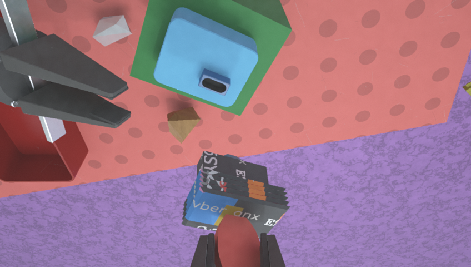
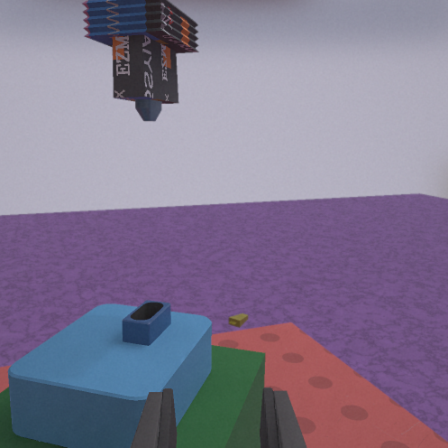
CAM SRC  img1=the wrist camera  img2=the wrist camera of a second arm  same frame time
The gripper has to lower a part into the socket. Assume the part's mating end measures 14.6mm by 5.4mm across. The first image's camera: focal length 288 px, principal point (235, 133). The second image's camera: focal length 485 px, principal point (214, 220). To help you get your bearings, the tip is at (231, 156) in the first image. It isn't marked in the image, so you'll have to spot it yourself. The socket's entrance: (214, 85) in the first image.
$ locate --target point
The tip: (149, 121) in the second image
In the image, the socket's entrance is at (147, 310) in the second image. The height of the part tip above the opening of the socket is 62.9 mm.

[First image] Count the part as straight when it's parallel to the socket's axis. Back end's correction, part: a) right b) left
b
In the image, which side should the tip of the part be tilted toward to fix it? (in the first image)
Right
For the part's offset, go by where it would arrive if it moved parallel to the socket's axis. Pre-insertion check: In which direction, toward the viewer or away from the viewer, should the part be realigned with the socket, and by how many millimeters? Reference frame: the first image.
Toward the viewer, 1.0 mm
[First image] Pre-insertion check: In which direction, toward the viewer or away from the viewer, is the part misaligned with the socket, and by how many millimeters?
Away from the viewer, 1.0 mm
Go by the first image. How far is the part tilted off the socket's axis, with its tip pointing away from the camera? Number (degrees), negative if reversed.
1
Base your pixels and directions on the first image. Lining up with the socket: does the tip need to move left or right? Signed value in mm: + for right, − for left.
-11.0
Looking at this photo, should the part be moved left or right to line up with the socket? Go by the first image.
It should be moved left.
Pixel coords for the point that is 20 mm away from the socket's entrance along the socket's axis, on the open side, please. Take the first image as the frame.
(212, 103)
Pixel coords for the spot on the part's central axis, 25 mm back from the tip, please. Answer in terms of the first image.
(234, 198)
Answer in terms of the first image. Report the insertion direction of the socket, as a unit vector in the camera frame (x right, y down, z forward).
[-0.02, -0.66, 0.75]
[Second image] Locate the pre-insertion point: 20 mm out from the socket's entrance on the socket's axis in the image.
(146, 253)
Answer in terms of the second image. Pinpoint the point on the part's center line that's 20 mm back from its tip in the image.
(147, 59)
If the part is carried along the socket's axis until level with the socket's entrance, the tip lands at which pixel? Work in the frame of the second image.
(151, 299)
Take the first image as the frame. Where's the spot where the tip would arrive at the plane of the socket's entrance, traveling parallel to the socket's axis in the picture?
(231, 87)
